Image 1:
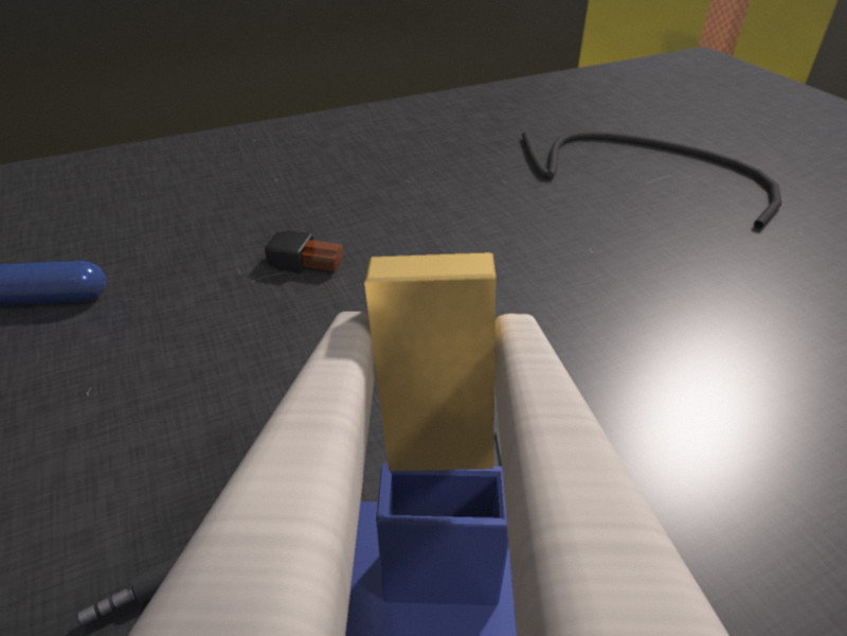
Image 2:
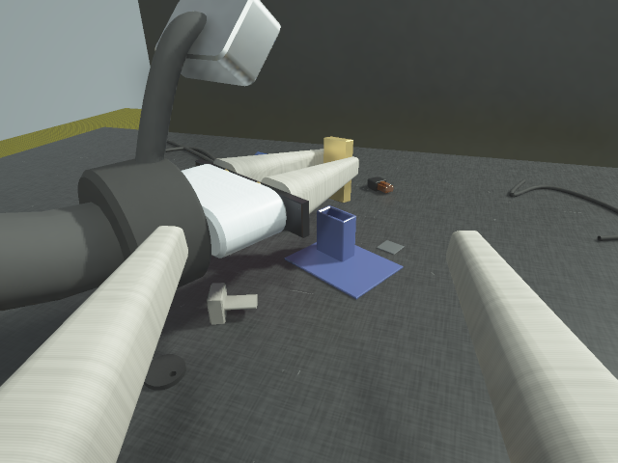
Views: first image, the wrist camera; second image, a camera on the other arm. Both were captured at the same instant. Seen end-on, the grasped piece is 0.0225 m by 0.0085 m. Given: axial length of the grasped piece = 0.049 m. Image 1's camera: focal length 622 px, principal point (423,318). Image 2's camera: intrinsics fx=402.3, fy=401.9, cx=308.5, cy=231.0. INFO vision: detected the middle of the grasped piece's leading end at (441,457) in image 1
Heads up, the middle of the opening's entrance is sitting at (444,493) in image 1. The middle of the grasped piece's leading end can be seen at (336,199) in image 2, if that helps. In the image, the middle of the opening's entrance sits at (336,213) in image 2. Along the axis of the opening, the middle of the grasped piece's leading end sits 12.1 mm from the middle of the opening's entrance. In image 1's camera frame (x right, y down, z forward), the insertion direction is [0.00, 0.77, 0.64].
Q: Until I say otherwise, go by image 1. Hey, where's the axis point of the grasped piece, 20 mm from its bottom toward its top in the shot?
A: (437,388)
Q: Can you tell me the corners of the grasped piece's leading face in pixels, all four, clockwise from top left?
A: (393,445), (488,443), (490,469), (391,470)
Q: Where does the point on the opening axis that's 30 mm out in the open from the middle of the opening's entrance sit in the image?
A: (447,405)
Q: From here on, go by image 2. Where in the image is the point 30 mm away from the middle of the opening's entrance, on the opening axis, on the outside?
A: (336,178)
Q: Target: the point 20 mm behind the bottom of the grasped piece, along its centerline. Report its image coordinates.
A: (337,175)
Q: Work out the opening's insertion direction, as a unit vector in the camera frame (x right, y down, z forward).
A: [0.02, 0.88, 0.47]
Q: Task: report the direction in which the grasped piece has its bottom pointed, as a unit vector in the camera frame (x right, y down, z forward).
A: [-0.01, 0.93, 0.37]
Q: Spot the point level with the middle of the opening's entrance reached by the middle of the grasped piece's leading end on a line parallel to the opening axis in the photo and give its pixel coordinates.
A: (336,212)
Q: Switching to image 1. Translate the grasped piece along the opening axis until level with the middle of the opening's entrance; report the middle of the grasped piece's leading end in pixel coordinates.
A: (440,489)
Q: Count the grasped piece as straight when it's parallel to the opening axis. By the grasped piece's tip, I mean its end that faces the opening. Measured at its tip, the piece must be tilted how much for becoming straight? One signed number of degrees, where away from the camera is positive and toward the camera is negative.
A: +5°
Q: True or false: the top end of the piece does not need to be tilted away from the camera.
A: True
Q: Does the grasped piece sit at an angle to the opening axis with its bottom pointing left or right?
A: Right
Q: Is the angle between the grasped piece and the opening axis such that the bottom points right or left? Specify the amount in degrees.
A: 3 degrees right
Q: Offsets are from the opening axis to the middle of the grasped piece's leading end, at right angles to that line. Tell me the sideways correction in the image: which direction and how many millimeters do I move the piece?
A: Right, 1 mm
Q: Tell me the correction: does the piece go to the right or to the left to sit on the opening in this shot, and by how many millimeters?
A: To the right, 1 millimeter
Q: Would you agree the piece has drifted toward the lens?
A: No
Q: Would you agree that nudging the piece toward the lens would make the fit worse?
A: No
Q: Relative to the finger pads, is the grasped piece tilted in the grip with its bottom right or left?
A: Right
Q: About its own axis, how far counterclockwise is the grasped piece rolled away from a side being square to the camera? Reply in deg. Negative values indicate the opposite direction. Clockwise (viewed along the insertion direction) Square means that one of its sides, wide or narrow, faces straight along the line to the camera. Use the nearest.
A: -3
